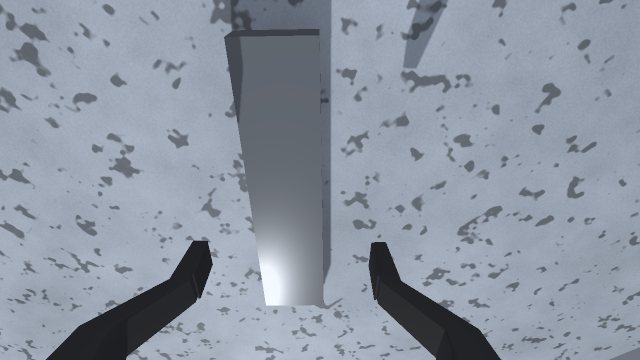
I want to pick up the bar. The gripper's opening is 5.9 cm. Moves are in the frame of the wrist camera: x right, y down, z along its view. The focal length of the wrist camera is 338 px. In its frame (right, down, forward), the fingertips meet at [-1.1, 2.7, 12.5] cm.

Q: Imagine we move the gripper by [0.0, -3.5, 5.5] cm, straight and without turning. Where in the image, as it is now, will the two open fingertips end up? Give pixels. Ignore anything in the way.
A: [244, 165] and [354, 166]

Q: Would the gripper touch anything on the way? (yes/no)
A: yes

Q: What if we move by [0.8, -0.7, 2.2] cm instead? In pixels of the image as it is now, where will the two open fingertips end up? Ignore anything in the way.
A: [246, 225] and [381, 226]

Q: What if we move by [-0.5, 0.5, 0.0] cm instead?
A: [195, 265] and [355, 266]

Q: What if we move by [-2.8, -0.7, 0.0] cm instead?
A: [134, 234] and [294, 236]
